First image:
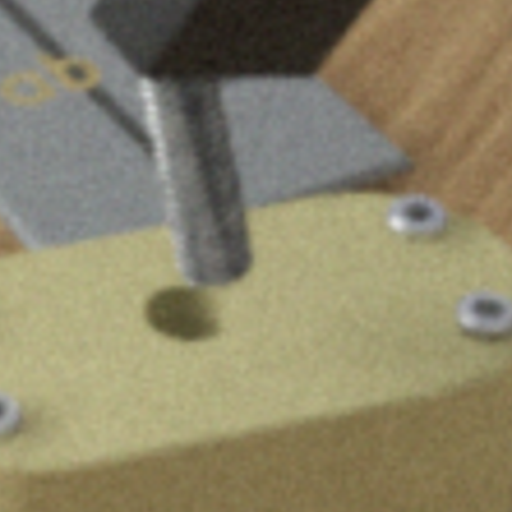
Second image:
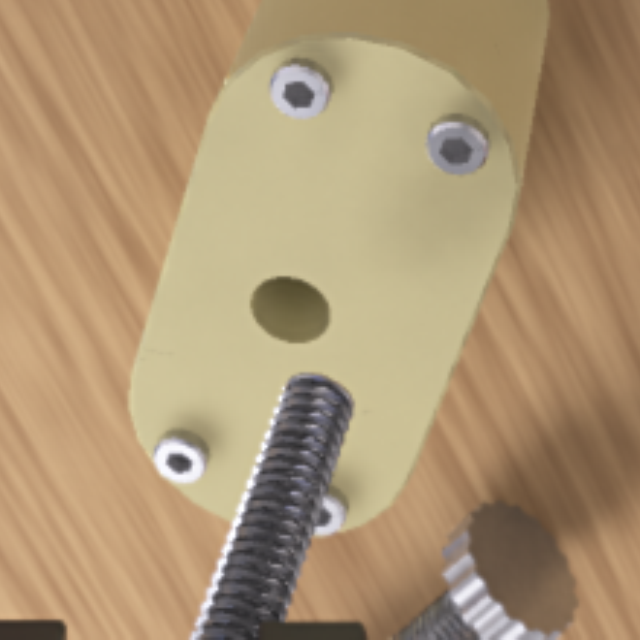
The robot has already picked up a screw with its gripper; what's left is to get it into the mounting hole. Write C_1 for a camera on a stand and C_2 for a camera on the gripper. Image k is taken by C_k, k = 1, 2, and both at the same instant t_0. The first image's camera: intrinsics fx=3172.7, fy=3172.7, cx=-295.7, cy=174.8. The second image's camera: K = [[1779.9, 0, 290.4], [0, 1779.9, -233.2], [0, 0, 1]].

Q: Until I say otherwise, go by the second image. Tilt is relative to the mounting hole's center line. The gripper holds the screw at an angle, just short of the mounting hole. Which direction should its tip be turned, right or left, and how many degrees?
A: Left, 3 degrees

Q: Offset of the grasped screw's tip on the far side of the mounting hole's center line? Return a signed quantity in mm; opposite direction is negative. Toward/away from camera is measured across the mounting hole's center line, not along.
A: 0.0

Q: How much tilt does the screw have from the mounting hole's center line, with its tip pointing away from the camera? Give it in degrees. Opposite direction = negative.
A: -12

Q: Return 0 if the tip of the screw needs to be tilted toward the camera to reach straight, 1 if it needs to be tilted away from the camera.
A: 1
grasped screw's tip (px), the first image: [216, 265]
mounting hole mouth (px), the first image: [187, 312]
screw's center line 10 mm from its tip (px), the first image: [193, 146]
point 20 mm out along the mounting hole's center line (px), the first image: [207, 67]
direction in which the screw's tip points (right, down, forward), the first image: [0.24, 0.76, 0.60]
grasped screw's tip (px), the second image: [320, 394]
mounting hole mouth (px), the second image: [290, 310]
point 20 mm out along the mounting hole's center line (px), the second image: [219, 527]
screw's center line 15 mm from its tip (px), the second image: [249, 599]
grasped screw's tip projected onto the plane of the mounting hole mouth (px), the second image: [340, 327]
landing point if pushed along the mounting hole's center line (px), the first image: [209, 346]
